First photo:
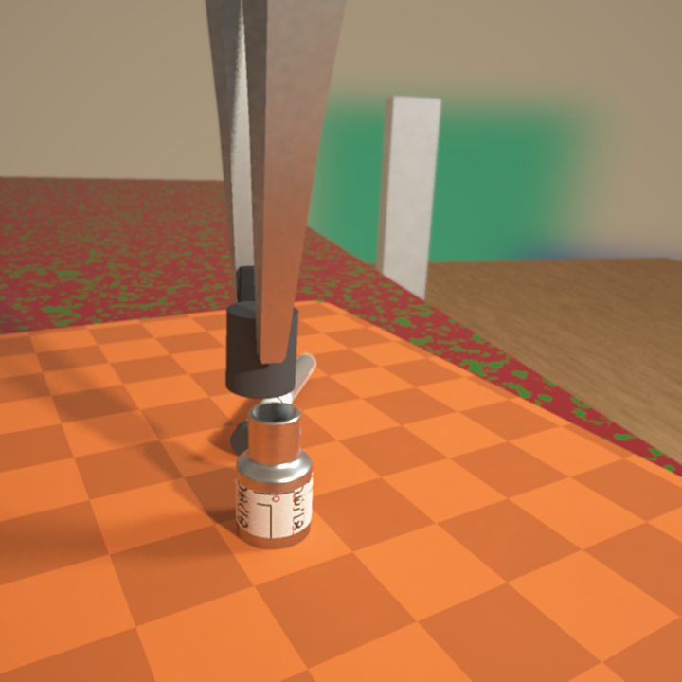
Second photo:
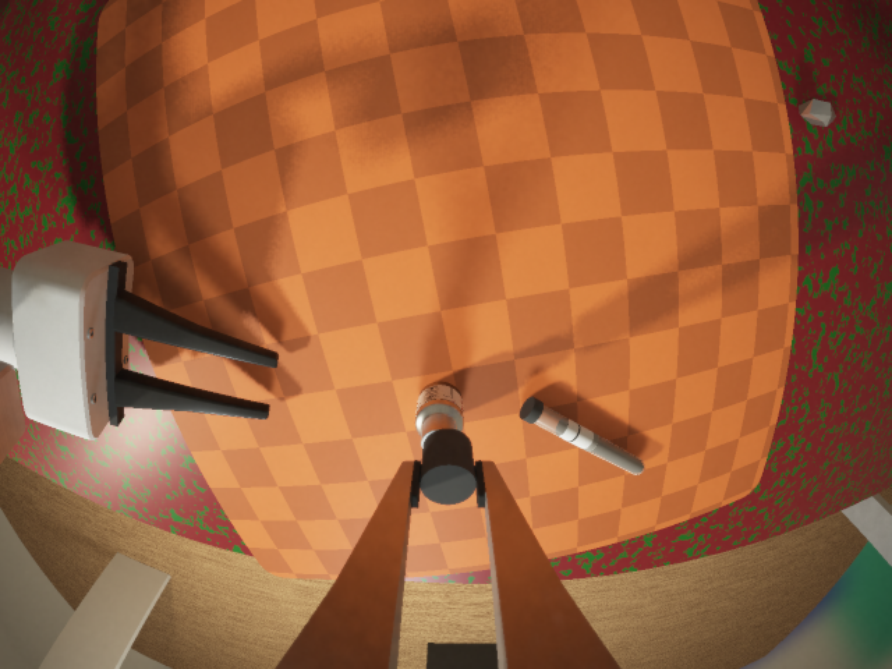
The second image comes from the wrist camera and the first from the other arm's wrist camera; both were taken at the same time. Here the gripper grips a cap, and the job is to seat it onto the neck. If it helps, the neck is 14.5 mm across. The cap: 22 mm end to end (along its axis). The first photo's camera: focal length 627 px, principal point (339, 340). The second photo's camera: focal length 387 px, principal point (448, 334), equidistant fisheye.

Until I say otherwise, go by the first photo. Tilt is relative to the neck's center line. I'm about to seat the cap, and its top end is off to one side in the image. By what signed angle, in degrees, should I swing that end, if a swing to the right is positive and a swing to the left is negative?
-2°
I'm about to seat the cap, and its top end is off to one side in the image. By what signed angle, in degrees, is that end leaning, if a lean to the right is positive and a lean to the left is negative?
2°
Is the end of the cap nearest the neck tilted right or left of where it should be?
left
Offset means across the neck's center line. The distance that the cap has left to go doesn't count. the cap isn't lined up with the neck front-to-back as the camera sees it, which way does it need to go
forward, toward the camera
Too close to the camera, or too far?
Too far.
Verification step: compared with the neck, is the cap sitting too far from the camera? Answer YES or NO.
YES
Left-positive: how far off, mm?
3.9 mm
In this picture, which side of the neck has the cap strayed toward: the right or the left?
It has strayed toward the left.
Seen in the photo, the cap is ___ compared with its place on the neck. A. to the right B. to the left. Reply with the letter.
B
